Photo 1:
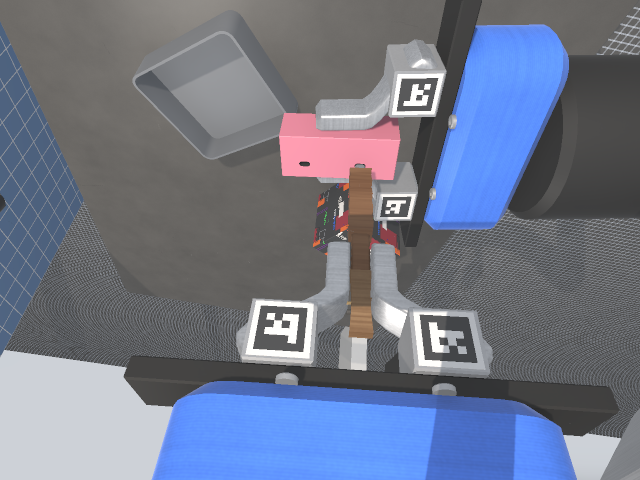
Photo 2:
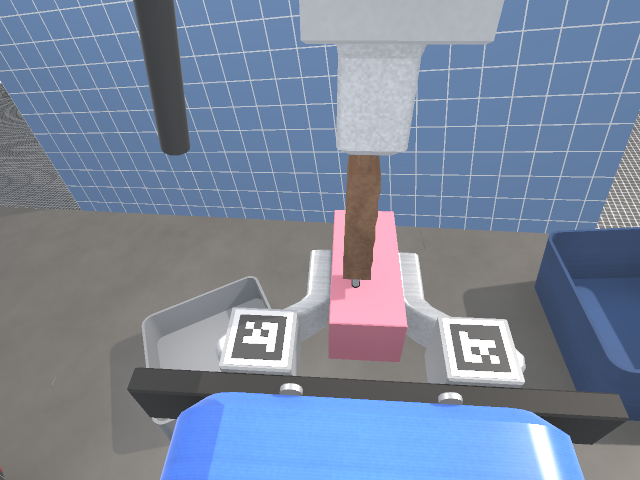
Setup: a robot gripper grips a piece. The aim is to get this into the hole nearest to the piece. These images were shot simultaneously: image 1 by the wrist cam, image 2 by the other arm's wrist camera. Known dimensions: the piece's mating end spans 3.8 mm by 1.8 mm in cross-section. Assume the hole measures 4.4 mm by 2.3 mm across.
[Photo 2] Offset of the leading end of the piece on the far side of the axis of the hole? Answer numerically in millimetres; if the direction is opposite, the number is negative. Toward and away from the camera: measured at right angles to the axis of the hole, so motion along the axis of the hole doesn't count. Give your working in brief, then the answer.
Photo 2: tip at (355, 281), hole at (355, 281)
Photo 1: tip at (360, 166), hole at (360, 166)
Let g be the gap along the axis, d the offset away from photo 2's camera, and s the offset to the right in photo 2
s ≈ 0.0 mm
In photo 2 it looks 0.1 mm out along the axis: 0.66 g + 0.75 d = 0.1
In photo 1 it looks 0.0 mm across the axis (right is positive): -0.99 d + 0.14 s = 0.0
Solving: g = 0.2 mm, d = 0.0 mm
=> 0.0
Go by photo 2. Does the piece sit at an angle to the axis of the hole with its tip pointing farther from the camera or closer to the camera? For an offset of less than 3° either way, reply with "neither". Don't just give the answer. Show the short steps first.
Tip at (355, 281)
30 mm back along its center line: (362, 190)
If it were straight, that would be at (362, 190)
The difference has a component of 0.0 px closer to the camera
At about 2.67 px/mm, that's 0.0 / 2.67 = 0.0 mm
Its rear end leans asin(0.0 / 30) = 0° that way
=> neither
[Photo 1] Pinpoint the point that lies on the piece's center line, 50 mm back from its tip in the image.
(360, 268)
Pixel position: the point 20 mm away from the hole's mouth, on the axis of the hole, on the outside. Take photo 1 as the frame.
(360, 201)
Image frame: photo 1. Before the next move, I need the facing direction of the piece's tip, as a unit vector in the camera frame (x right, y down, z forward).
[0.07, -0.74, 0.67]
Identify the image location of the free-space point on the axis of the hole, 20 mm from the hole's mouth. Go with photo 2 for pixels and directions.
(359, 225)
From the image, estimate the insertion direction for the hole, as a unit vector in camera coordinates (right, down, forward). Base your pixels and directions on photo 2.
[0.02, 0.75, 0.67]
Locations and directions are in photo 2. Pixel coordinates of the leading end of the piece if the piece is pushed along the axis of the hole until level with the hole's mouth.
(355, 281)
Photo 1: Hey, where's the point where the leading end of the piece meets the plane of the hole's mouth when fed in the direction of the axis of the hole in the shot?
(360, 166)
